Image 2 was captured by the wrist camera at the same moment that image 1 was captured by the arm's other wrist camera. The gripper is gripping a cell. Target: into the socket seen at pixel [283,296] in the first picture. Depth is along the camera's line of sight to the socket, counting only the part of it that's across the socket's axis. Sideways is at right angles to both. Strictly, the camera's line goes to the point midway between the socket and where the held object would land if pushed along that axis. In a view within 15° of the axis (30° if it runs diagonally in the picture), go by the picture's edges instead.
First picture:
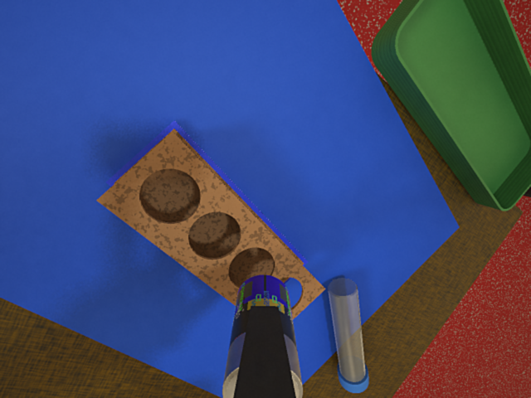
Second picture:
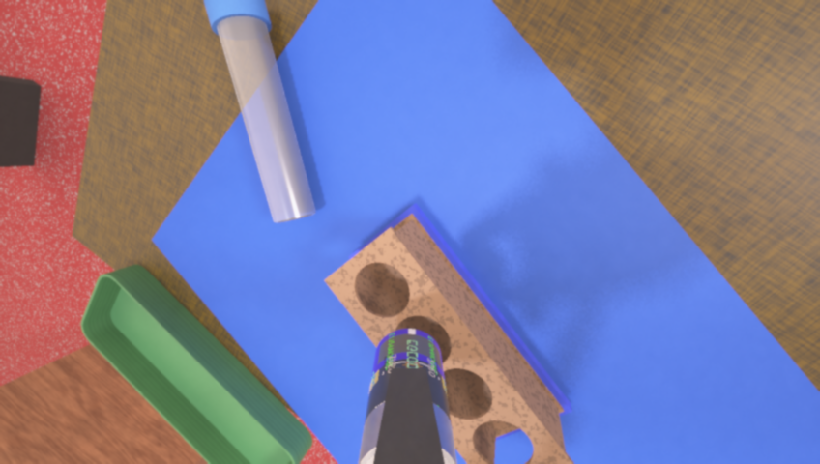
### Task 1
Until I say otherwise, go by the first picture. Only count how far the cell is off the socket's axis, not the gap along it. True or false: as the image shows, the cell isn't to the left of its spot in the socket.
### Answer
False
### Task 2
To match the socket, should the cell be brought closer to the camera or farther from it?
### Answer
Farther
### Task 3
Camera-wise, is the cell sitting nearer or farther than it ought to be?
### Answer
nearer
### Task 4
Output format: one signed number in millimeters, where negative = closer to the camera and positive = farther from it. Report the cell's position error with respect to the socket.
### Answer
-30
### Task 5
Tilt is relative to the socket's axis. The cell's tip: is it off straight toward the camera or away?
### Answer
Away, by 8°.
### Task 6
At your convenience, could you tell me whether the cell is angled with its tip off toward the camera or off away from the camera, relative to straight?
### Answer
Away
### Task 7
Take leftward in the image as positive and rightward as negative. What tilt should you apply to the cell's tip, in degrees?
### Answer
15°
